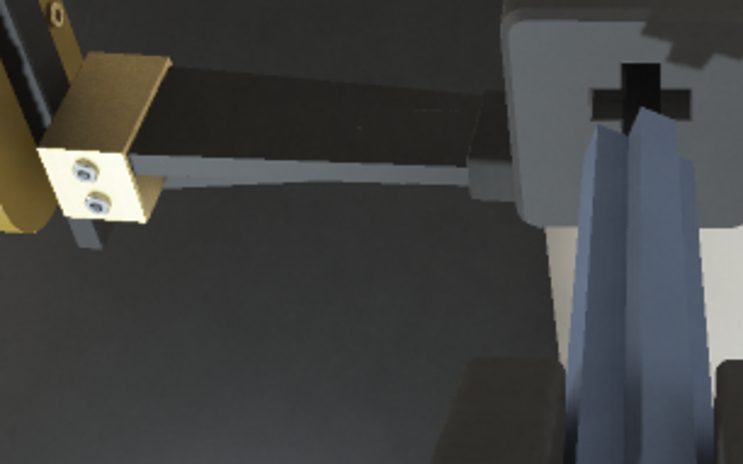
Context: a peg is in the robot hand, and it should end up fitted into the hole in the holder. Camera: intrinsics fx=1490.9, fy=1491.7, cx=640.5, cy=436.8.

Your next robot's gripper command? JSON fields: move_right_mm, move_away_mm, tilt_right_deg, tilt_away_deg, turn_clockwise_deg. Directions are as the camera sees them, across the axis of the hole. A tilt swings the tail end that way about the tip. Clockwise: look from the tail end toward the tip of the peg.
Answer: {"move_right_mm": 0.2, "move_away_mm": 2.3, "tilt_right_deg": -1, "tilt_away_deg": 19, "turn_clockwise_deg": -23}
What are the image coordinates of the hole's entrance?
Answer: [641, 105]
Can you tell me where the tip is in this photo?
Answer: [638, 158]
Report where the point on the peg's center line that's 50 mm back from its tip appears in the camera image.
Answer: [638, 313]
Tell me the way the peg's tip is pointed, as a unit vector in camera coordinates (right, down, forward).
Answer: [0.00, -0.54, 0.84]
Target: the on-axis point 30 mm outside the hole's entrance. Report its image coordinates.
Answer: [637, 237]
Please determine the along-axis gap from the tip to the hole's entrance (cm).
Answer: 1.53 cm
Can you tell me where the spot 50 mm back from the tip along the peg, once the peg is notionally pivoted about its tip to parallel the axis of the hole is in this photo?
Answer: [631, 414]
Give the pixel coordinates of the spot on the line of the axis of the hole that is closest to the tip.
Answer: [639, 169]
